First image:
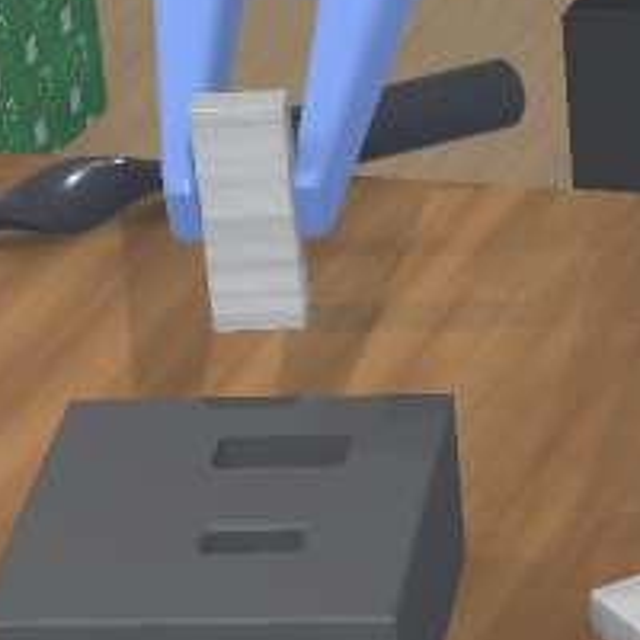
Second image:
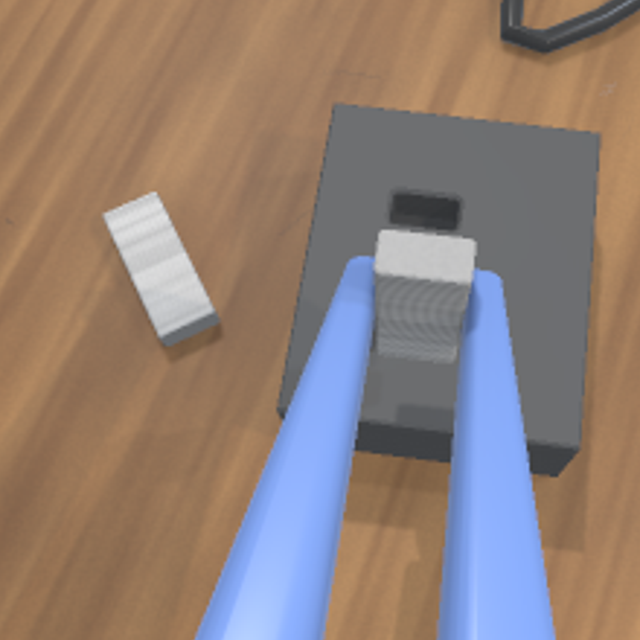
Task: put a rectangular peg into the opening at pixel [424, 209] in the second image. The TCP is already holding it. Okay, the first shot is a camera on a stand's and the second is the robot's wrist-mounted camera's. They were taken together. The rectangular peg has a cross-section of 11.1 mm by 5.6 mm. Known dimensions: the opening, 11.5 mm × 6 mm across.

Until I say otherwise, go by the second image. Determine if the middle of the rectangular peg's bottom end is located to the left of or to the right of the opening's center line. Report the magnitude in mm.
Left, 0.1 mm
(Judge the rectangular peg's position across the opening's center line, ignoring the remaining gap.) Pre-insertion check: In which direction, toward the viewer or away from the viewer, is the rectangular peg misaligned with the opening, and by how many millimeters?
Toward the viewer, 28.7 mm
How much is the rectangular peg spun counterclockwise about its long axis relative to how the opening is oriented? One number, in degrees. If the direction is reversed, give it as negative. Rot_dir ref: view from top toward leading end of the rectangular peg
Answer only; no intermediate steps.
0.8
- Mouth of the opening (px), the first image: (252, 537)
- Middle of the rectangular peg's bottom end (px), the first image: (262, 321)
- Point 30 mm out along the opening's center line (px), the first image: (228, 295)
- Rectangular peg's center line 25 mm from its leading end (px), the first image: (241, 124)
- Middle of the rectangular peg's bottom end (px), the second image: (417, 341)
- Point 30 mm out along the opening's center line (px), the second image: (430, 102)
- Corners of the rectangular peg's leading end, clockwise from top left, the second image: (381, 318), (458, 327), (454, 364), (376, 355)
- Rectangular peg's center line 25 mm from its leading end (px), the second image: (424, 267)
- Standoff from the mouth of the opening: 13.9 mm
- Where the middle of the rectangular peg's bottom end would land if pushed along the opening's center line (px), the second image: (415, 371)
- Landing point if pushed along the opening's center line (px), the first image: (272, 426)
